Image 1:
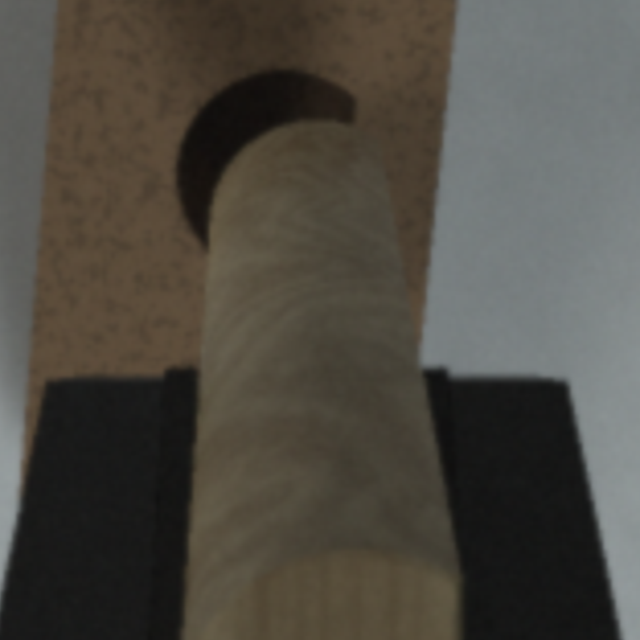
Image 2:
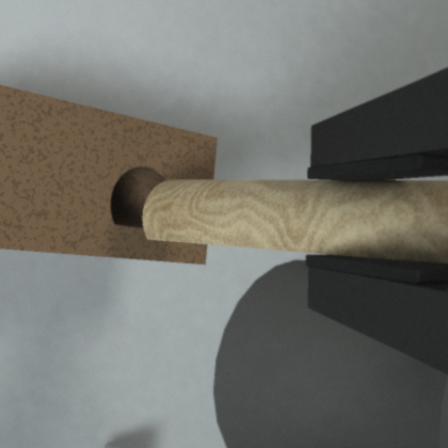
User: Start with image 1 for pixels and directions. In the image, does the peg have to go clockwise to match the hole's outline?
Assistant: Yes.
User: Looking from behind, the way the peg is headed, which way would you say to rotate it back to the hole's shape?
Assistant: Clockwise.
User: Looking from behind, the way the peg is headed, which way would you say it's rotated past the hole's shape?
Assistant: Counterclockwise.
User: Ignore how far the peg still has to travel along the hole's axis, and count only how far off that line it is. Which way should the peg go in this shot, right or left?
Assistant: It should go left.
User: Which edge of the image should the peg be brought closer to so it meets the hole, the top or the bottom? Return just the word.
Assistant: top
